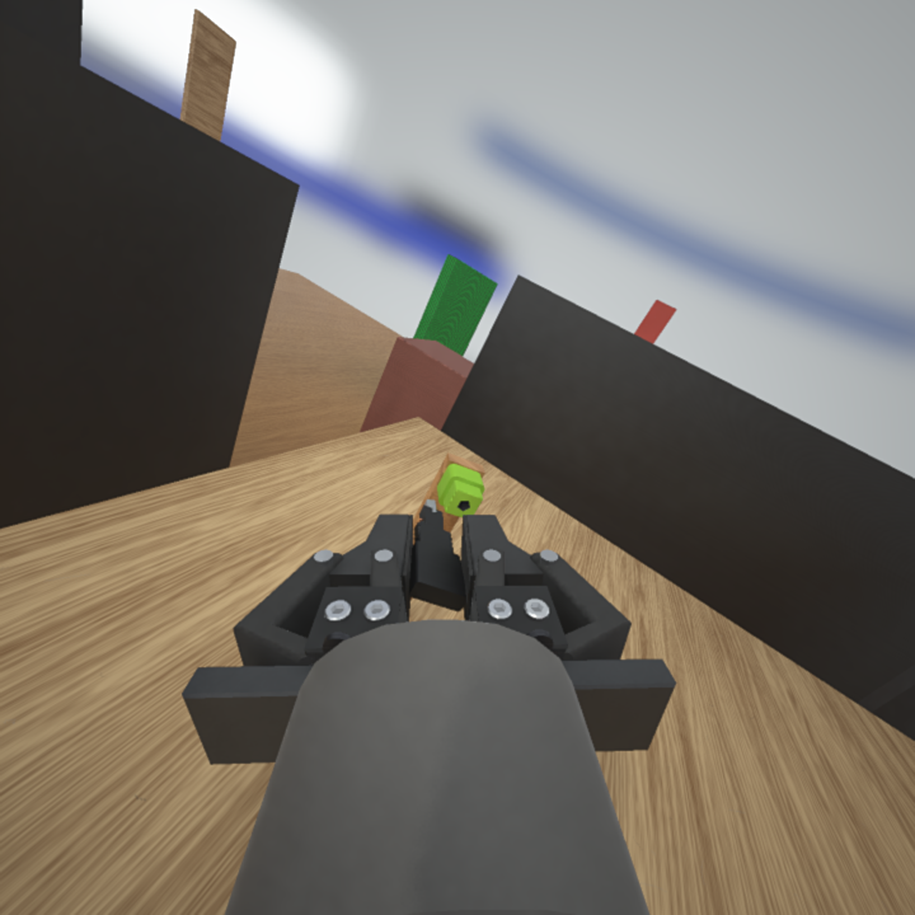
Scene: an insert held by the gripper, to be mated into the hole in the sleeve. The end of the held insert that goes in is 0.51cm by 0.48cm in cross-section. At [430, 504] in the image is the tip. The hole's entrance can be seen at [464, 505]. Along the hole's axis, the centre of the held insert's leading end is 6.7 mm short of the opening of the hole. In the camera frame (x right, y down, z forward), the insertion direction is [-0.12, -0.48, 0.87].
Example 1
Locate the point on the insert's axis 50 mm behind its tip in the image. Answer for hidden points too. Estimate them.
[438, 594]
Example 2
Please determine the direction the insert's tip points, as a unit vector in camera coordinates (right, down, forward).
[-0.11, -0.38, 0.92]
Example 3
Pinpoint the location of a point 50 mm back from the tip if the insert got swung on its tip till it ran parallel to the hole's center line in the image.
[439, 609]
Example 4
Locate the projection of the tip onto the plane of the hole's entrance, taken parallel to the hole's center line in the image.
[429, 494]
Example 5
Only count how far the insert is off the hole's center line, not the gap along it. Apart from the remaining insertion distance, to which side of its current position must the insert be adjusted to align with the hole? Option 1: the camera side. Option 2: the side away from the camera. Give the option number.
2
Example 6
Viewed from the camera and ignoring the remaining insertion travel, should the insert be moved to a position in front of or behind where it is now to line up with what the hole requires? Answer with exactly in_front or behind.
behind
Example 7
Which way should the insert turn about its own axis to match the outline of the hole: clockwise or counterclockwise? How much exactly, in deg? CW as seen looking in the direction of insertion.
Hard to tell from this view: probably between 6° clockwise and 25° counterclockwise. A closer look or another angle would help.
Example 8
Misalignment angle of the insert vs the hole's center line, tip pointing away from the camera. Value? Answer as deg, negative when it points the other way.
6
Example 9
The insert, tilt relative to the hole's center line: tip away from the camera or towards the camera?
Away
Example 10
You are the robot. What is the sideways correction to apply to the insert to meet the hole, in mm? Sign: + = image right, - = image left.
+13.5 mm
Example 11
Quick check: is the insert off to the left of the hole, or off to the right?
It's off to the left.
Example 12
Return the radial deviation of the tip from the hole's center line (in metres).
0.0159 m
